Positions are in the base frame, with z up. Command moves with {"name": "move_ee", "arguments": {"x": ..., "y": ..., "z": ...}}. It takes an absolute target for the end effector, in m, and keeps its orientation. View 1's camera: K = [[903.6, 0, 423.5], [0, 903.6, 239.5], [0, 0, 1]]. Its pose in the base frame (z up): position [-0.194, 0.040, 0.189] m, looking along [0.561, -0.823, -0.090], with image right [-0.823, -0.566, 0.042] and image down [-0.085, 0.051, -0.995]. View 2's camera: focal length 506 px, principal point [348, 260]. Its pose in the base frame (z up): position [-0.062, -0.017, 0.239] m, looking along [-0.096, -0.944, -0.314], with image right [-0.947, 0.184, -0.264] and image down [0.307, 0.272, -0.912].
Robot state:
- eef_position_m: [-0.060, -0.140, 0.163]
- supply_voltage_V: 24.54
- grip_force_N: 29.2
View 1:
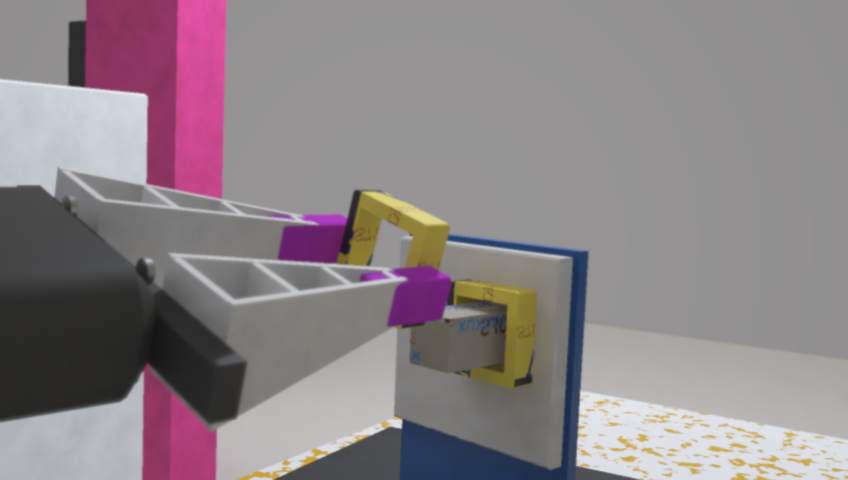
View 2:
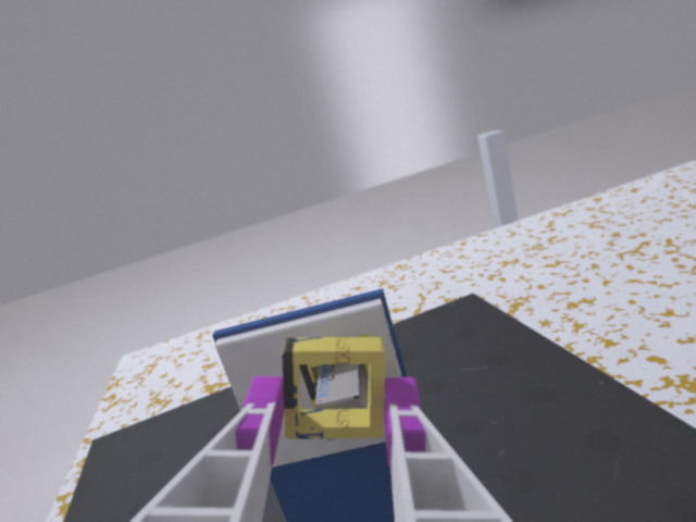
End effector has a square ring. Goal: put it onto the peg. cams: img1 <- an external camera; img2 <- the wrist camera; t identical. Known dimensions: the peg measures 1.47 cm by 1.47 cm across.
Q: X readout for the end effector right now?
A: -0.060
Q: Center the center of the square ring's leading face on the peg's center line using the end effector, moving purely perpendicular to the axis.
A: {"name": "move_ee", "arguments": {"x": -0.056, "y": -0.141, "z": 0.139}}
